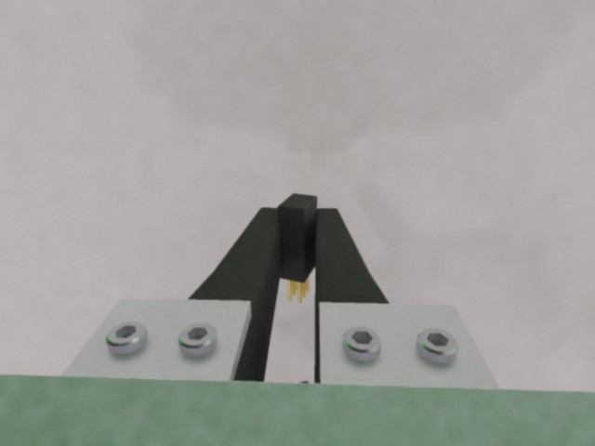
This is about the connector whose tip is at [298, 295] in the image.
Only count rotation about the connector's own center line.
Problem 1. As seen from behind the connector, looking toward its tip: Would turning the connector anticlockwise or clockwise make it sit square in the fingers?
anticlockwise
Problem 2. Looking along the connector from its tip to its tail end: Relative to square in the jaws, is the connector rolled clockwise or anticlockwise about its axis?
anticlockwise
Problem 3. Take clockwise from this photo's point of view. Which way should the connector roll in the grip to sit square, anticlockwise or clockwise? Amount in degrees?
anticlockwise, 19°
